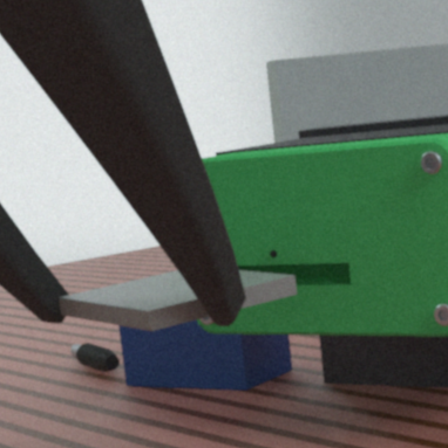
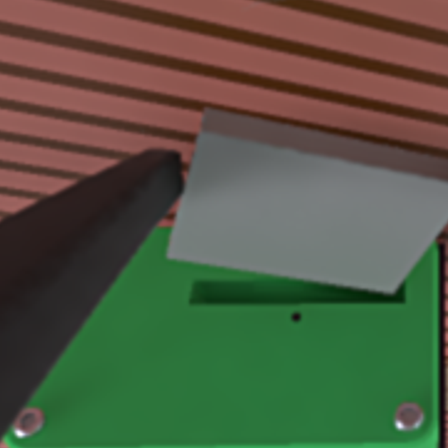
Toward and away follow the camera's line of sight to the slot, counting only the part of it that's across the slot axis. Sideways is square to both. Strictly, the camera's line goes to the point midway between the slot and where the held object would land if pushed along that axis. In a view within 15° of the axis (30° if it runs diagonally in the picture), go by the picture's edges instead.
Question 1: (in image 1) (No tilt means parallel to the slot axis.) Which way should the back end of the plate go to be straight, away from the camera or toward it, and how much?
Toward the camera, 20 degrees.

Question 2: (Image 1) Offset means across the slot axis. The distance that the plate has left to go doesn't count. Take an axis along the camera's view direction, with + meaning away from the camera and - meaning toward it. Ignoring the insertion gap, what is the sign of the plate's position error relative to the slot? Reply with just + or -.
-

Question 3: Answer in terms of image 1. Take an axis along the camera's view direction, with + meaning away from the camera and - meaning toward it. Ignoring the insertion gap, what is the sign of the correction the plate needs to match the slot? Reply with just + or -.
+

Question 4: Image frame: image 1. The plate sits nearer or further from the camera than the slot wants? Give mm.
Nearer, 1 mm.

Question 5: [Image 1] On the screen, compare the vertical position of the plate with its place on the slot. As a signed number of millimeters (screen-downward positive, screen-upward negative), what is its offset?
-1 mm
